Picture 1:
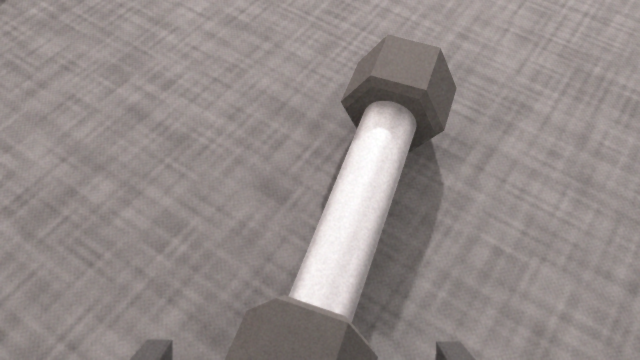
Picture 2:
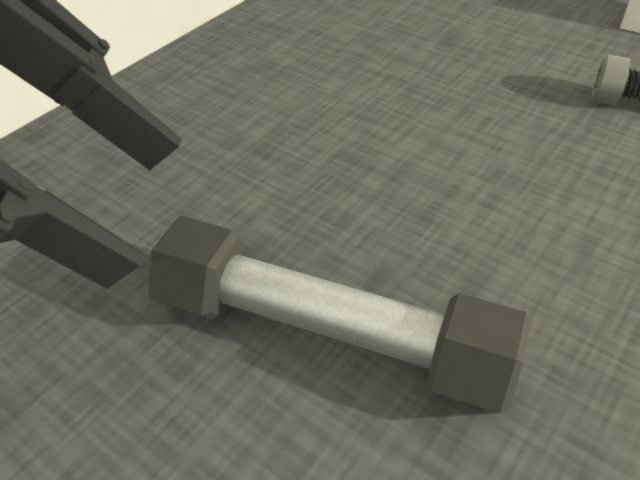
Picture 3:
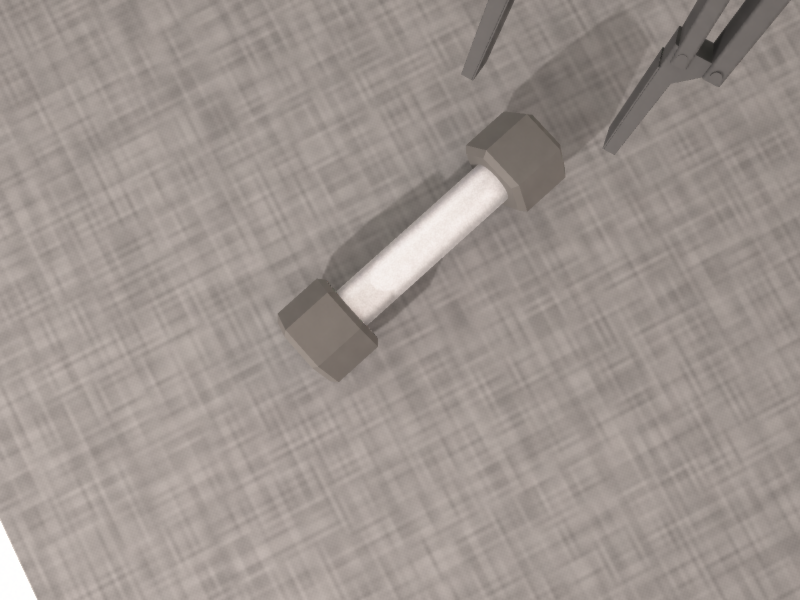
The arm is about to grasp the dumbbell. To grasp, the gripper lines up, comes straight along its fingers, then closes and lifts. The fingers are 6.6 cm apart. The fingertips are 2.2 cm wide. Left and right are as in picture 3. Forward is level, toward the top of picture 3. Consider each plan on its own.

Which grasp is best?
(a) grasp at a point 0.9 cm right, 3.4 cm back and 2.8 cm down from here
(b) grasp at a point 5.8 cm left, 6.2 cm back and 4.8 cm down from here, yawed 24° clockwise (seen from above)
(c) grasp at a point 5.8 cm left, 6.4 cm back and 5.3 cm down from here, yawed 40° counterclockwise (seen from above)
(b)

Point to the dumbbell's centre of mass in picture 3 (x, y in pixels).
(422, 245)
